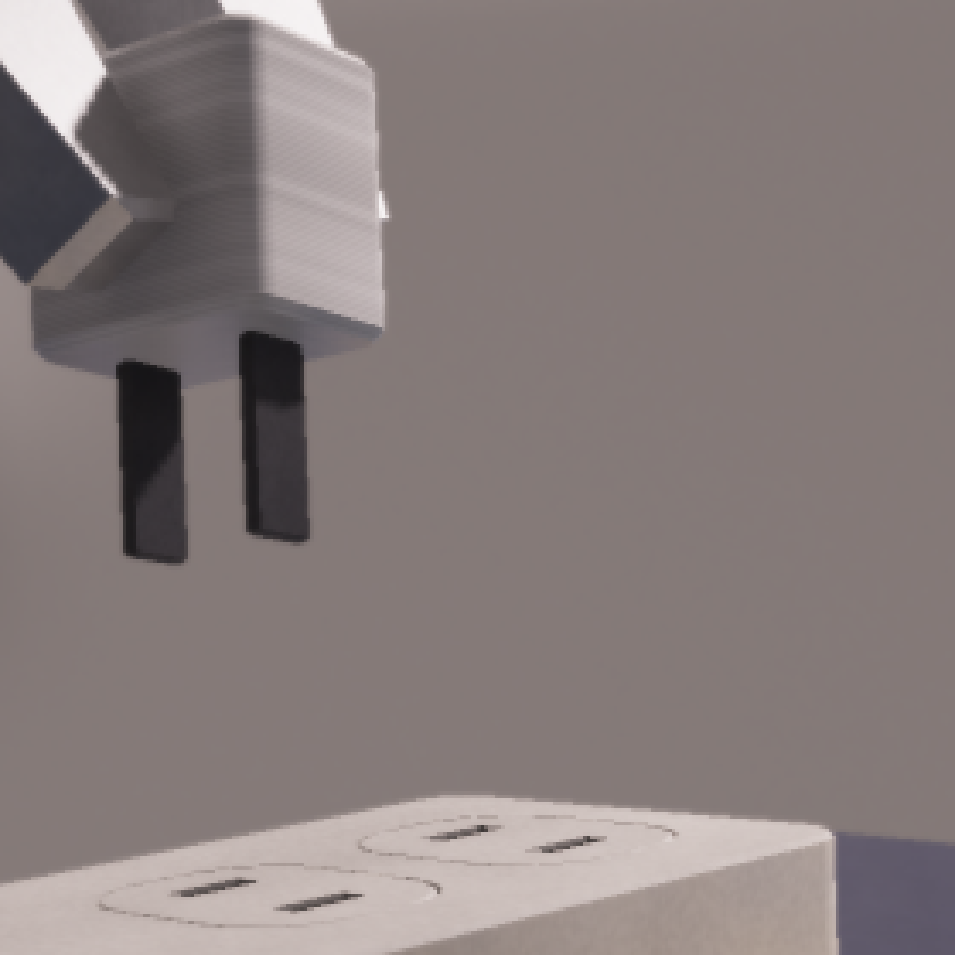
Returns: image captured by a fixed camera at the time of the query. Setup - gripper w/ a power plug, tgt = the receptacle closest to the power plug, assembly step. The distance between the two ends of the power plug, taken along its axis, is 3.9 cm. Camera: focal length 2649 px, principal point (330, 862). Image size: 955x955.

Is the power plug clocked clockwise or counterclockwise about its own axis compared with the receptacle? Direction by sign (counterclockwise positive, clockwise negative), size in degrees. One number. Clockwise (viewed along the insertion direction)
10.3

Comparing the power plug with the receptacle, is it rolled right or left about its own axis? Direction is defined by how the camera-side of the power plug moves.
right

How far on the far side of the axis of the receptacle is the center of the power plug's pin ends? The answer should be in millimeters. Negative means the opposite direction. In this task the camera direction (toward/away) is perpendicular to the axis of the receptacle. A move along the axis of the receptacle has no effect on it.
5.2

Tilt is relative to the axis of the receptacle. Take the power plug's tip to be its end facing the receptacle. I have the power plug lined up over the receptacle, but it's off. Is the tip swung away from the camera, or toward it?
Toward the camera.

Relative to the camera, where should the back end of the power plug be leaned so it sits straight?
Toward the camera

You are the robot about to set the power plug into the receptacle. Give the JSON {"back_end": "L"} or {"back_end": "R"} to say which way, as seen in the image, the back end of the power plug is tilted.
{"back_end": "R"}

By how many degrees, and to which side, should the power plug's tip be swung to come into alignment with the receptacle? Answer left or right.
1.6 degrees, right

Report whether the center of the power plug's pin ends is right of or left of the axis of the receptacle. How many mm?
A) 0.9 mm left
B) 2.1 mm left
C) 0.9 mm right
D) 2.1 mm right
B

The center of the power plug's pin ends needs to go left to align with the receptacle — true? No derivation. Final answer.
no
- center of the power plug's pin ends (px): (216, 550)
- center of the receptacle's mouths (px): (265, 894)
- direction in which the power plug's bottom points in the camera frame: [0.04, 1.00, -0.05]
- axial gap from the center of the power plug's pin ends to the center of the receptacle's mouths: 27.3 mm
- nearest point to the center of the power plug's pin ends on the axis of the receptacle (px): (242, 551)
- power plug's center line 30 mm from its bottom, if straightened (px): (189, 165)
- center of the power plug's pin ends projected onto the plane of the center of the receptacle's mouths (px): (239, 885)
